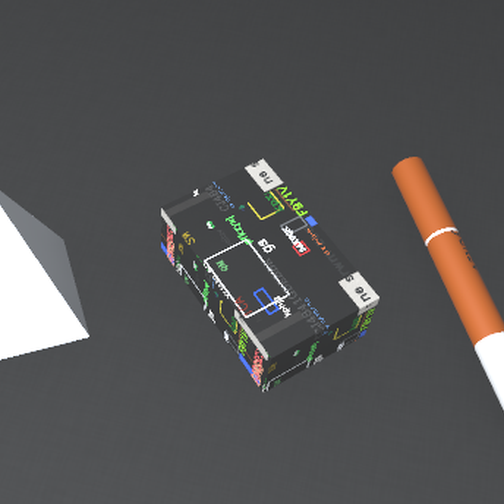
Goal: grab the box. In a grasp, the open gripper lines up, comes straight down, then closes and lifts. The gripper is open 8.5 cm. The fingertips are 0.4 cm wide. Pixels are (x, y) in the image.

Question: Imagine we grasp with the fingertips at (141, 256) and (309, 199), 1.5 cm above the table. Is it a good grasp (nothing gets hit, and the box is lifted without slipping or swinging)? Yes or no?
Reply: Yes
